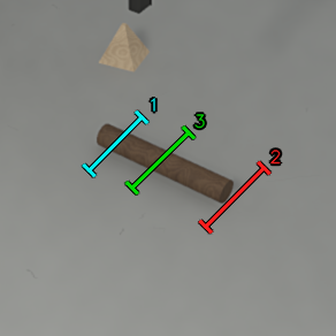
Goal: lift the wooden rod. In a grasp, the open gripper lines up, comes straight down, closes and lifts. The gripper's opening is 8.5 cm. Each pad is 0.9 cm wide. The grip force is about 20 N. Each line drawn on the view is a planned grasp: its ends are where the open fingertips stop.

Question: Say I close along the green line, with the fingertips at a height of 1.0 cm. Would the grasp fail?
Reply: No.
